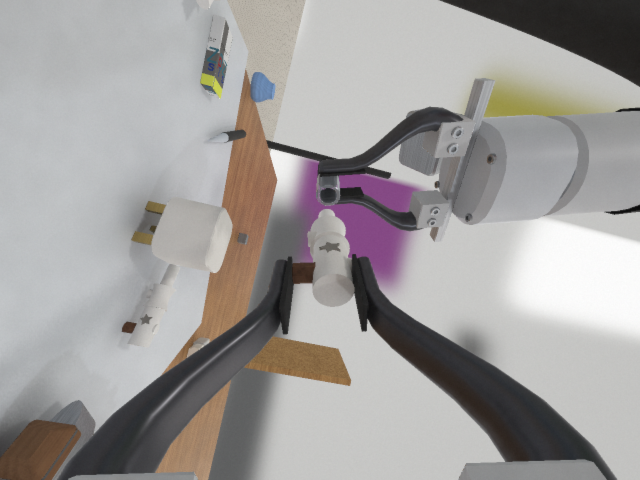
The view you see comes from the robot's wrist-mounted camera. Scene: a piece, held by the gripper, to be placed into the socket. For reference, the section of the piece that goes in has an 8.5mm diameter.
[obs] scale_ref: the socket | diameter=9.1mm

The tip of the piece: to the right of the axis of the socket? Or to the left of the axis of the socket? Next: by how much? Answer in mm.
Left, 0.6 mm
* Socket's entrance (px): (328, 195)
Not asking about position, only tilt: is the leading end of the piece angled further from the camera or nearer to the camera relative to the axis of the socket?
Further
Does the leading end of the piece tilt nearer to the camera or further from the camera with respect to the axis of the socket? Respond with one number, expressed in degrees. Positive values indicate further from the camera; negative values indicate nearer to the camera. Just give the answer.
10
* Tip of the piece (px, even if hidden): (326, 216)
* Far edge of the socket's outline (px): (328, 203)
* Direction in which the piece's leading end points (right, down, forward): [-0.01, -0.48, 0.88]
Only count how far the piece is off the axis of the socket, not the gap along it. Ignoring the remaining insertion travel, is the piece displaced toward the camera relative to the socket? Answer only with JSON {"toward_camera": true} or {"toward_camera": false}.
{"toward_camera": false}
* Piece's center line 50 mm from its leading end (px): (331, 273)
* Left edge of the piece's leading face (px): (318, 216)
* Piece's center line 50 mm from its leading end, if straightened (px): (326, 291)
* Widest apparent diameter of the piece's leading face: 16 px
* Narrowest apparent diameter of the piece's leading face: 14 px
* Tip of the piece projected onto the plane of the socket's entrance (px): (326, 207)
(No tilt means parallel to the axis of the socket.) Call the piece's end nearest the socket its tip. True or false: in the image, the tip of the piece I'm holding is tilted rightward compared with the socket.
False
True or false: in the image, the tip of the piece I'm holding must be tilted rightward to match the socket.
True
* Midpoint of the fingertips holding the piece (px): (322, 267)
